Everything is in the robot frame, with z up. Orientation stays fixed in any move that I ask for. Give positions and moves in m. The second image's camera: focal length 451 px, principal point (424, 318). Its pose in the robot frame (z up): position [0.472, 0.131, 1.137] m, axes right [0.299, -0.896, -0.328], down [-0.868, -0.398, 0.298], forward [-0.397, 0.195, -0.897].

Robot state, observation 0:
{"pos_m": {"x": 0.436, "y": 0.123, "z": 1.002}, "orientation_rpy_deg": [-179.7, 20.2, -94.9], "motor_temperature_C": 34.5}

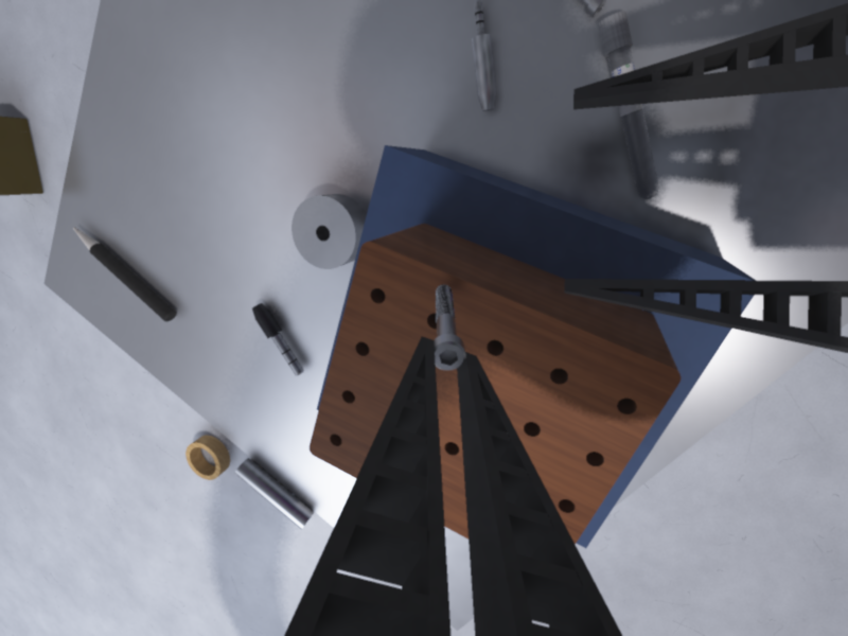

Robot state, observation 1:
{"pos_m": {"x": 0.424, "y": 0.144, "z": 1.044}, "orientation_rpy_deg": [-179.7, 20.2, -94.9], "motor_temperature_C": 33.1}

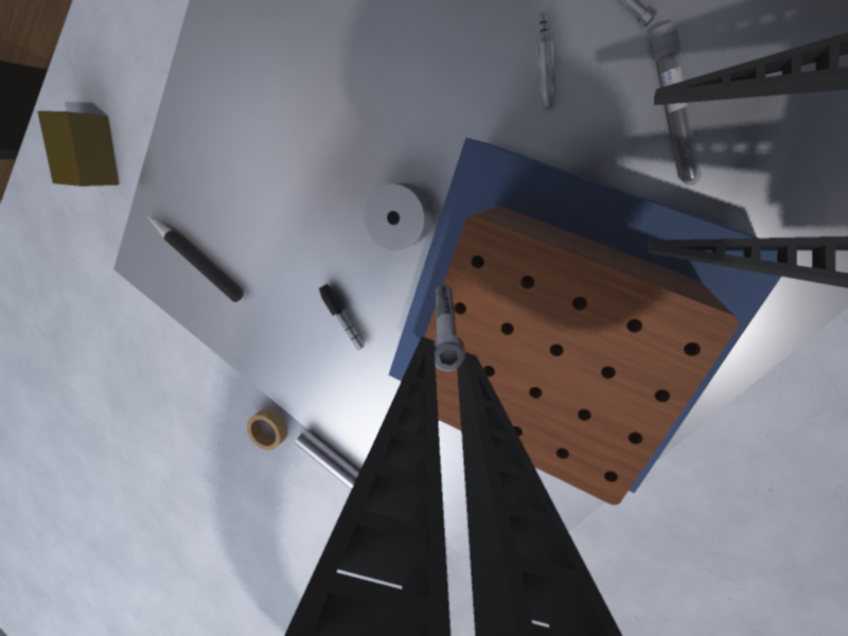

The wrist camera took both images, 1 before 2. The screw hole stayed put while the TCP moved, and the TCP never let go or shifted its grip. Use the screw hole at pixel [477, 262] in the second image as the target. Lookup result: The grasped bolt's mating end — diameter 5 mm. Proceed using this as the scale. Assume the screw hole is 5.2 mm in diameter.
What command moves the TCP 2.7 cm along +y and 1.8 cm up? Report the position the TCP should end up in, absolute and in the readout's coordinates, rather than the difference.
{"x": 0.424, "y": 0.171, "z": 1.062}

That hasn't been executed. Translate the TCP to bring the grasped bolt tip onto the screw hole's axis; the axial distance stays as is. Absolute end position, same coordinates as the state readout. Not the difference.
{"x": 0.425, "y": 0.144, "z": 1.044}
